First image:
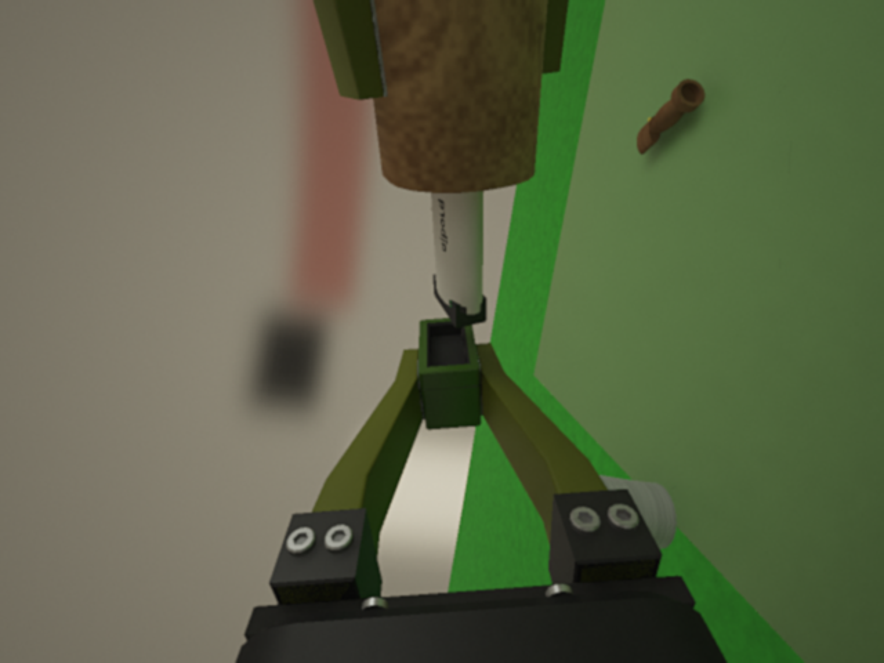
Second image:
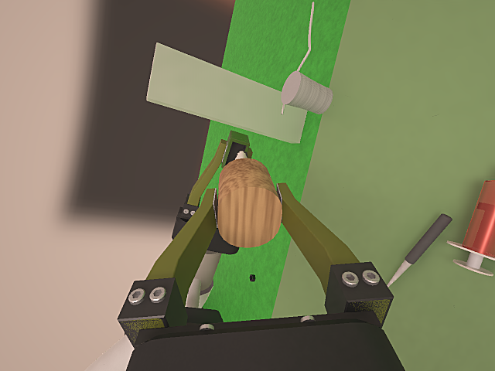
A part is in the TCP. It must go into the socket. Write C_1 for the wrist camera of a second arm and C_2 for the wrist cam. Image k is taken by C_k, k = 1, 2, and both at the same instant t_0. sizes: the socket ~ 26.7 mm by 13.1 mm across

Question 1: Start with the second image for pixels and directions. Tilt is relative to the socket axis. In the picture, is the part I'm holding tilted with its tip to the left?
Yes
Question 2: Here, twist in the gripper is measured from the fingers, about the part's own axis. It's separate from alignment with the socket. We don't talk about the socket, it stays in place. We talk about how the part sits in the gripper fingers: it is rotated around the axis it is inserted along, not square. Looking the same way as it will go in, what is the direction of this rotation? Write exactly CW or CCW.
CW
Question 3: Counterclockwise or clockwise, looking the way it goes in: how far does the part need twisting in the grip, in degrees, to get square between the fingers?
counterclockwise, 7 degrees
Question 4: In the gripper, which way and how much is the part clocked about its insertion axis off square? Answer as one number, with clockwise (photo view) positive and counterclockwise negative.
7°
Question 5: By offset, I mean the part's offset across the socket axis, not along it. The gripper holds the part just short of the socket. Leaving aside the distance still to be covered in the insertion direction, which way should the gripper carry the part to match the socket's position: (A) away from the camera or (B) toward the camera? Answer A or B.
B
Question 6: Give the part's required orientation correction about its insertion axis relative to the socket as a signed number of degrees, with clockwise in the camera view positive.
16°
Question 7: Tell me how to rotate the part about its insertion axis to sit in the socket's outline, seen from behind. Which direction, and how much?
Clockwise, 16 degrees
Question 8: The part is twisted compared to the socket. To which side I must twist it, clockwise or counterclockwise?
Clockwise
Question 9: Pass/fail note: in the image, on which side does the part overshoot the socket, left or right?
Right
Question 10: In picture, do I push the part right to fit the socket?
No
